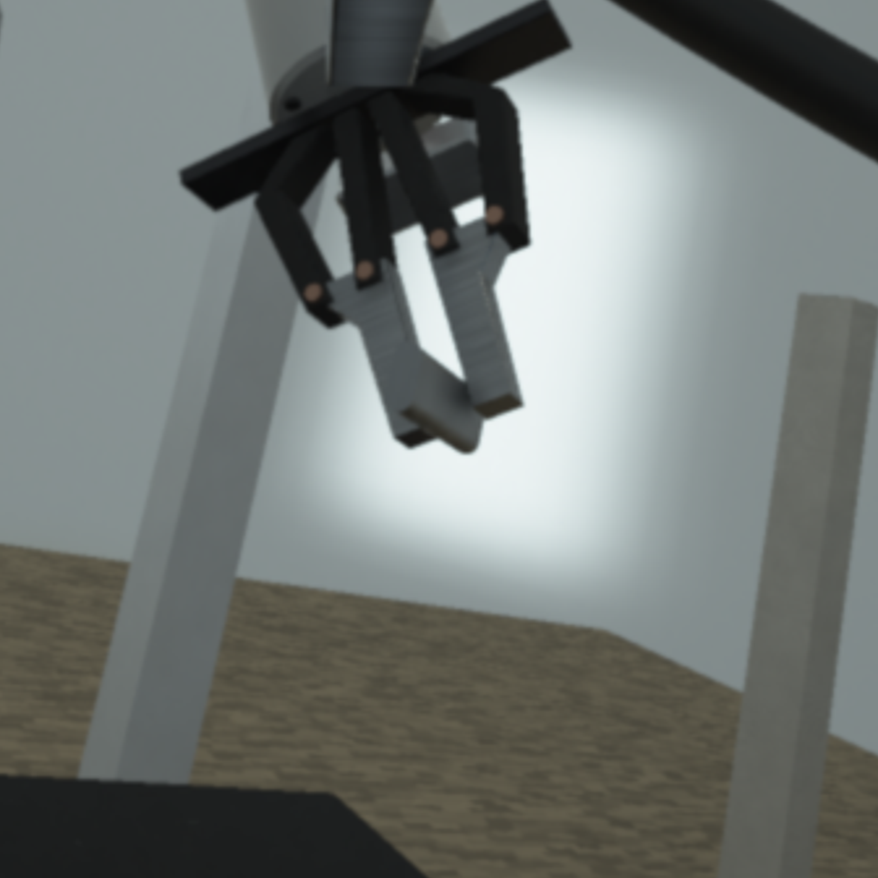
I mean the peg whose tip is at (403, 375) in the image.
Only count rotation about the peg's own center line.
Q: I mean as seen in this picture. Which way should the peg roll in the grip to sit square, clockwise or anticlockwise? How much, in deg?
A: 29 degrees anticlockwise
